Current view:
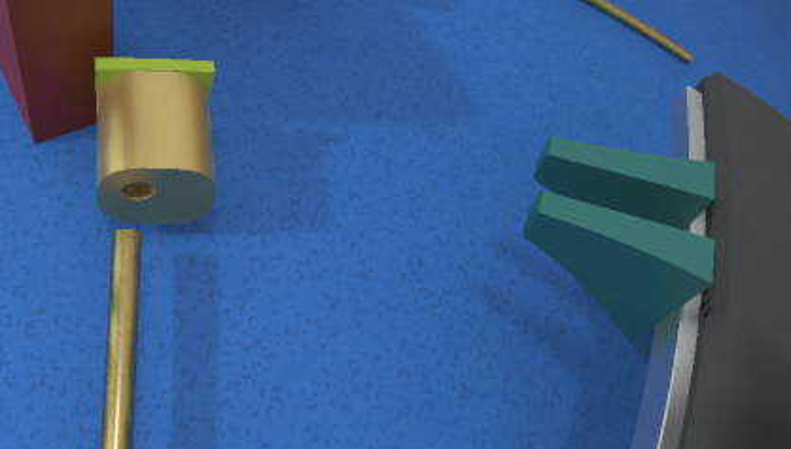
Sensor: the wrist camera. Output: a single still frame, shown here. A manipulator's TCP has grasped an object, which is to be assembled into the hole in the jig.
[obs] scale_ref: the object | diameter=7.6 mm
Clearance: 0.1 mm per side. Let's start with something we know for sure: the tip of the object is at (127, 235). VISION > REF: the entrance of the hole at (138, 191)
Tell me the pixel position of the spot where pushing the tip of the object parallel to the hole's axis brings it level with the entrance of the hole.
(126, 209)

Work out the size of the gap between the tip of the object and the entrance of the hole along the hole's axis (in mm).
7.8

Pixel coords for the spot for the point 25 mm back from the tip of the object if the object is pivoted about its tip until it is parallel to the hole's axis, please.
(127, 327)

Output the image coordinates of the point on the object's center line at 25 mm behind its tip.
(122, 326)

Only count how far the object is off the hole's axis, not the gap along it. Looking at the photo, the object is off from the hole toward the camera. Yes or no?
No

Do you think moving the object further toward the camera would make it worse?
No

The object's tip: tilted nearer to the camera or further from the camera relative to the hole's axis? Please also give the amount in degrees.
0 deg

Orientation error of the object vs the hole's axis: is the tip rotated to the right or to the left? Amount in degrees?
2 deg right

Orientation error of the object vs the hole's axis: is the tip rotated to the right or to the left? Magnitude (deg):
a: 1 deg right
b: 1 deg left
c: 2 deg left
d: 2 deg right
d

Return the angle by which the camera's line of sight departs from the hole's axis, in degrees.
59

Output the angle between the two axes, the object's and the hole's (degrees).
2
